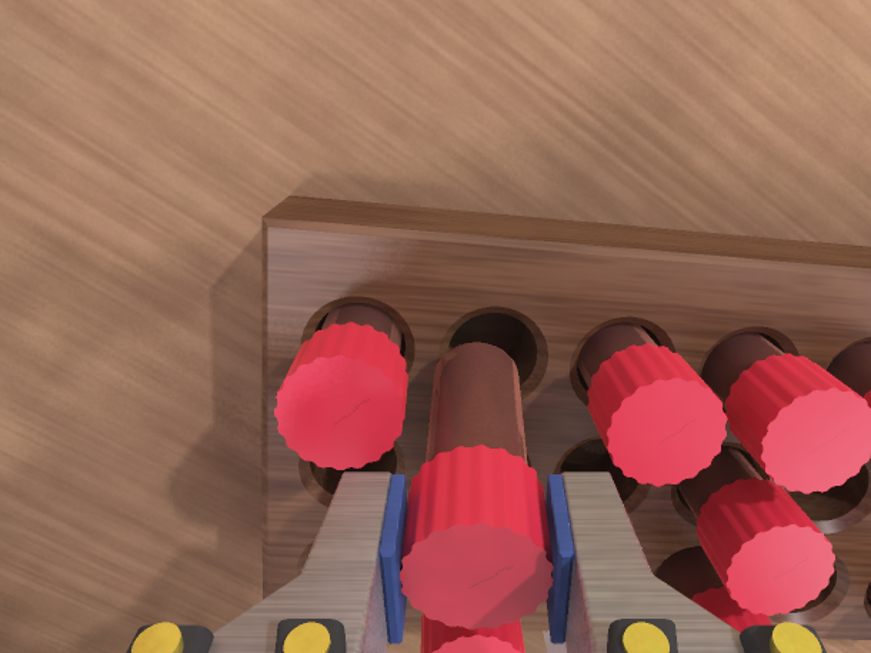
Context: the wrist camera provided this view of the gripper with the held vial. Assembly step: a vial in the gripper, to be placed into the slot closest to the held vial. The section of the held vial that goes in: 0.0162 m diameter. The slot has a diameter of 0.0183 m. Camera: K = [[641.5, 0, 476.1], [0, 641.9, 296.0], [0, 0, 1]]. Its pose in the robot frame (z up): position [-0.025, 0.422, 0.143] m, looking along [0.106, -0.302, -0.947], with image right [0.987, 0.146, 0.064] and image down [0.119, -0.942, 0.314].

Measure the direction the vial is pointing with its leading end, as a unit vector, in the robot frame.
[0.04, 0.17, -0.98]
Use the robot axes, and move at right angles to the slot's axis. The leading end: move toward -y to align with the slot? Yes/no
No
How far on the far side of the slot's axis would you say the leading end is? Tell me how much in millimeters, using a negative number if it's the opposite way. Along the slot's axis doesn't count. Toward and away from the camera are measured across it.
1
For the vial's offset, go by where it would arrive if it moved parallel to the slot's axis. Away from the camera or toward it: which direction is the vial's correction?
Toward the camera.
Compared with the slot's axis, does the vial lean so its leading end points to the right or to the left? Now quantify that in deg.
Right, 5 deg
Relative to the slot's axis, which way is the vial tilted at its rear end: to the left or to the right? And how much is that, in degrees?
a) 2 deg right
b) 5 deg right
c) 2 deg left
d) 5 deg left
d
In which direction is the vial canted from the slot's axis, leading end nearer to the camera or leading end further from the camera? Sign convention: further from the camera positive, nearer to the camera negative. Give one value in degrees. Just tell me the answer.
-9
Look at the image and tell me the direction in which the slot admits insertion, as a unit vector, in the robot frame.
[0.00, 0.00, -1.00]
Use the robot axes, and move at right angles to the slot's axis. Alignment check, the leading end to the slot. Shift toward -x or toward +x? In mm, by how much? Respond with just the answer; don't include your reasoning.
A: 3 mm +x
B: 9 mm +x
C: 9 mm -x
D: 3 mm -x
A
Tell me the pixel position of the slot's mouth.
x=493, y=359
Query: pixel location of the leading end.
x=476, y=375
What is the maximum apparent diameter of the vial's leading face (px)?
75 px
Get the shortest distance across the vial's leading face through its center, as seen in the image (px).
62 px
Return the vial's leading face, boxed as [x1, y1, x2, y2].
[438, 343, 514, 405]
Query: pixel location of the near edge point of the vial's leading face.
x=469, y=343
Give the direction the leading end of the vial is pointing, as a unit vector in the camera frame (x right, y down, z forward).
[0.00, -0.47, 0.88]
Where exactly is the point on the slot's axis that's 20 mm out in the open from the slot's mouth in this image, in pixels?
x=503, y=406
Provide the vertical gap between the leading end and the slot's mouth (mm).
4 mm
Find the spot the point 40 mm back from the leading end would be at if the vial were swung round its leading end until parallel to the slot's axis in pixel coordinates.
x=495, y=503
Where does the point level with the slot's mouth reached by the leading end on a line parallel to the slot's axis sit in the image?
x=475, y=366
